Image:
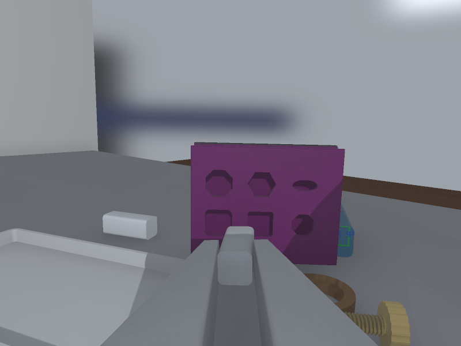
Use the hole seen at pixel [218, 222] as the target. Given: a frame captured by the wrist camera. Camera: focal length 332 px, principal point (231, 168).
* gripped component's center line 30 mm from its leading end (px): (236, 260)
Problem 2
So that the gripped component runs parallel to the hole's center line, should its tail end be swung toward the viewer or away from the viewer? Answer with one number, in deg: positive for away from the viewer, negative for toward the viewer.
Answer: 2
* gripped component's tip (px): (240, 239)
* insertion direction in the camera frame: [0.03, -0.15, 0.99]
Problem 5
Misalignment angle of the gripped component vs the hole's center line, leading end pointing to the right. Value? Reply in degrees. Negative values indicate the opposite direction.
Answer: 4
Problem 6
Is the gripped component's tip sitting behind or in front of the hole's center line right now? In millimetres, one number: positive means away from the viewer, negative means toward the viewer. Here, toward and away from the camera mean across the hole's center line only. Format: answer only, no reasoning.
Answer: 4.9
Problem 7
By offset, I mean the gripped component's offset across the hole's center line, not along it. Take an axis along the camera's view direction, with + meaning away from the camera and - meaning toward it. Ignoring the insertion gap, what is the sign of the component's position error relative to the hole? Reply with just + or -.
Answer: +
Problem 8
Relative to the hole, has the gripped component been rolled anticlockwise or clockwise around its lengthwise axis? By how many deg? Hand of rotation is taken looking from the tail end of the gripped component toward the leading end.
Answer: anticlockwise, 2°
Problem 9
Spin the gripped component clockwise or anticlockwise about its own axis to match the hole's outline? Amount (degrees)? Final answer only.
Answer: clockwise, 2°
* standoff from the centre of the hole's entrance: 10.2 mm
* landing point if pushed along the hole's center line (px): (240, 233)
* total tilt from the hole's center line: 4°
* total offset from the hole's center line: 14.3 mm
